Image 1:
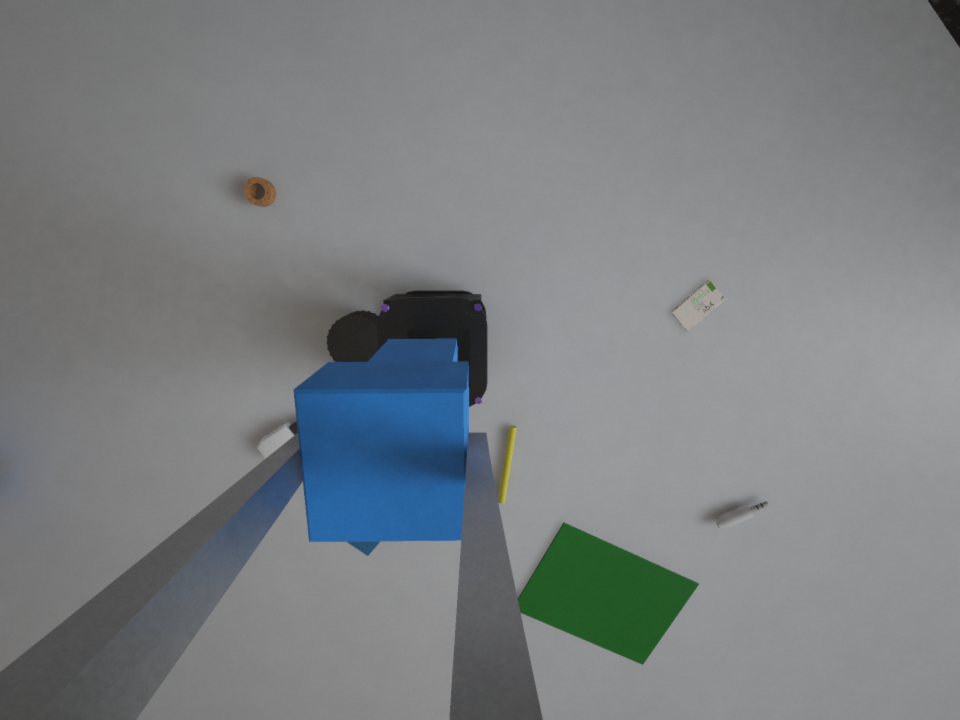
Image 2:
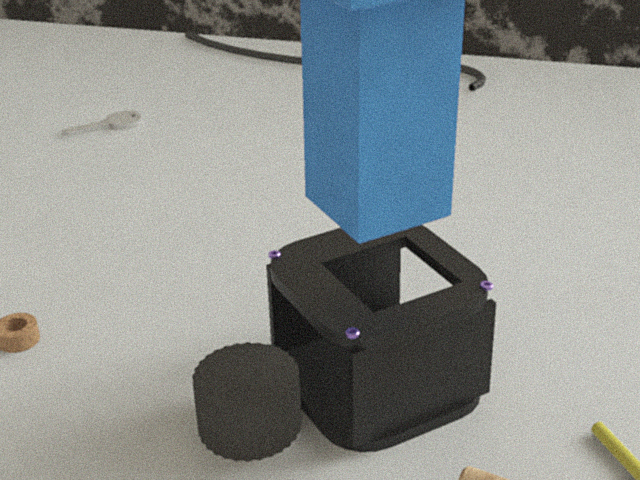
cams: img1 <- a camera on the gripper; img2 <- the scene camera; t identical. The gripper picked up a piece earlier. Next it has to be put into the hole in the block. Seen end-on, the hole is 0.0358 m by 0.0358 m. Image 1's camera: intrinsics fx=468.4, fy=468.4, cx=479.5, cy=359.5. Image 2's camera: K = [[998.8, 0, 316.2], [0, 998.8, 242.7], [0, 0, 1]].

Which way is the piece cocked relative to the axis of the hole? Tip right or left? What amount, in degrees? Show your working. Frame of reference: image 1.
Tip at [424, 371]
50 mm back along its center line: [411, 401]
If it were straight, that would be at [410, 400]
The difference has a component of 1.0 px right
At about 2.37 px/mm, that's 1.0 / 2.37 = 0.4 mm
Its rear end leans asin(0.4 / 50) = 0° that way
Answer: 0°

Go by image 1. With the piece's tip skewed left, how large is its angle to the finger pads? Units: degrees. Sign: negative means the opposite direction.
1

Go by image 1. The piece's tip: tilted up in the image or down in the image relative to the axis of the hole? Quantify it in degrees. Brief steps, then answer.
Tip at [424, 371]
50 mm back along its center line: [411, 401]
If it were straight, that would be at [410, 400]
The difference has a component of 1.0 px down in the image
At about 2.26 px/mm, that's 1.0 / 2.26 = 0.4 mm
Its rear end leans asin(0.4 / 50) = 0° that way
Answer: 0°

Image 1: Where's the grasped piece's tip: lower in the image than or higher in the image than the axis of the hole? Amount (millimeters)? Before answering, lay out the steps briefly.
Tip at [424, 371], hole at [439, 359]
Gap along the axis ≈ 26.8 mm
Pushed straight in, it lands at [429, 359]
Its miss has a component of 0.2 px up in the image
Scale that way ≈ 1.67 px/mm
Offset = 0.2 / 1.67 = 0.1 mm
Answer: Higher, 0.1 mm
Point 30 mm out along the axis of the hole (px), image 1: [434, 372]
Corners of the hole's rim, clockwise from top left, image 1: [407, 329], [469, 329], [470, 389], [409, 389]
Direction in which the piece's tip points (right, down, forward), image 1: [-0.01, -0.24, 0.97]
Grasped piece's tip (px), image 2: [376, 208]
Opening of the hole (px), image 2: [390, 272]
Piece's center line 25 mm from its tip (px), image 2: [378, 140]
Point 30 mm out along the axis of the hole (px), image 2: [391, 196]
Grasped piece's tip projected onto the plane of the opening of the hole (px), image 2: [376, 276]
